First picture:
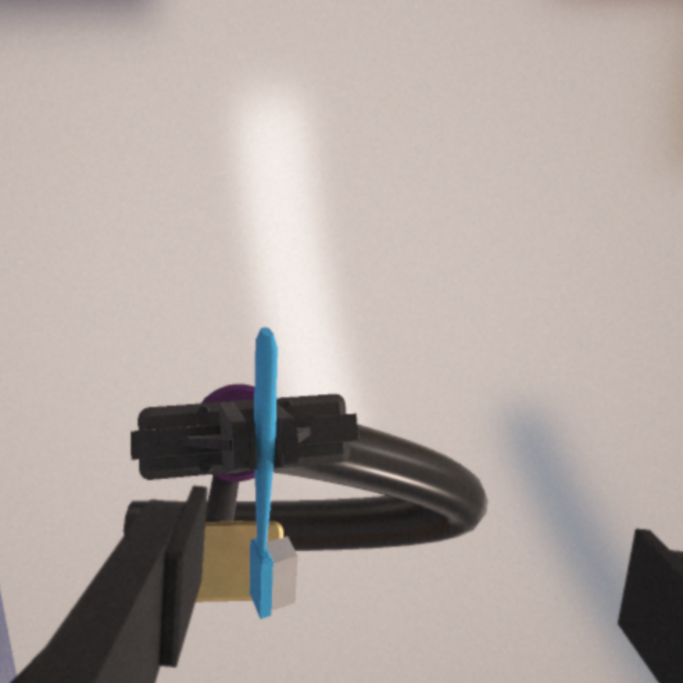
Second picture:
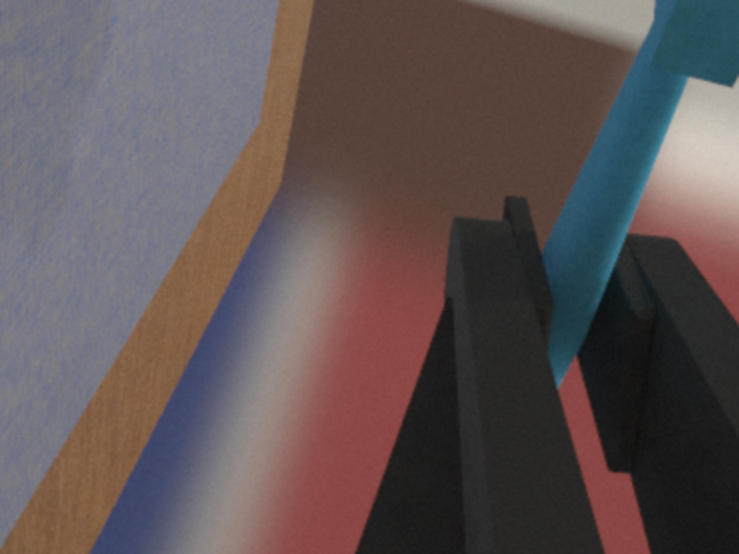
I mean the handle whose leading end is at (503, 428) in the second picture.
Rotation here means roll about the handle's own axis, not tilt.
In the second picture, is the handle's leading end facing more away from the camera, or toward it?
away
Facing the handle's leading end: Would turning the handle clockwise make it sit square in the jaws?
yes
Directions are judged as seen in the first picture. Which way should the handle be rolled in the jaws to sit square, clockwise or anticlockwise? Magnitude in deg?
13° clockwise
